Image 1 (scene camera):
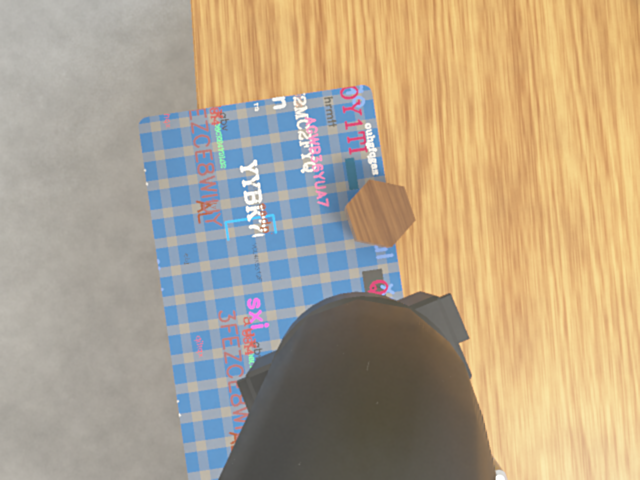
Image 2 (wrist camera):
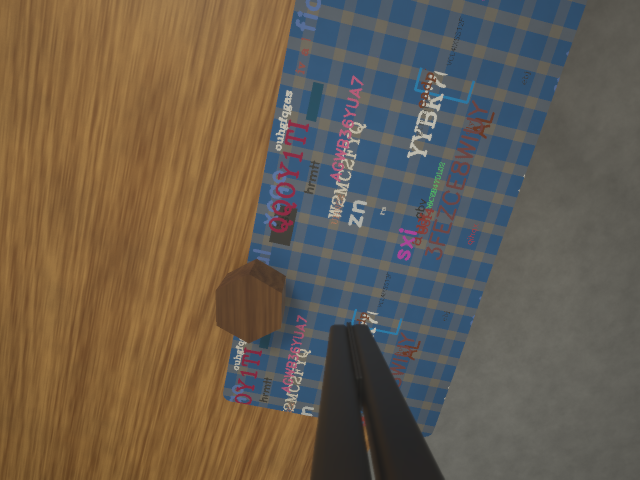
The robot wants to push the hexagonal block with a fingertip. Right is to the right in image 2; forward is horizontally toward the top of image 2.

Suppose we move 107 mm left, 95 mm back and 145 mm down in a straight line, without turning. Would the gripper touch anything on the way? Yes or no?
No
